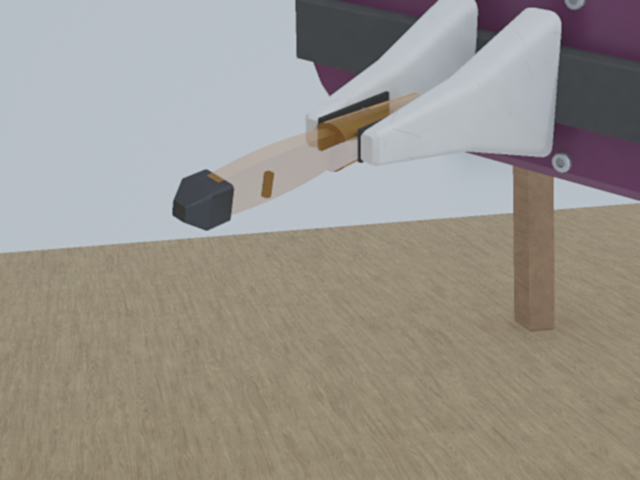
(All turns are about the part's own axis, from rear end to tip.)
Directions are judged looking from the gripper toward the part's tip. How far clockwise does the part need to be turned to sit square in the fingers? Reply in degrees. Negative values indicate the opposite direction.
11.3
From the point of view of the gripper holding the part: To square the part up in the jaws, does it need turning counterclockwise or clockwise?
Clockwise
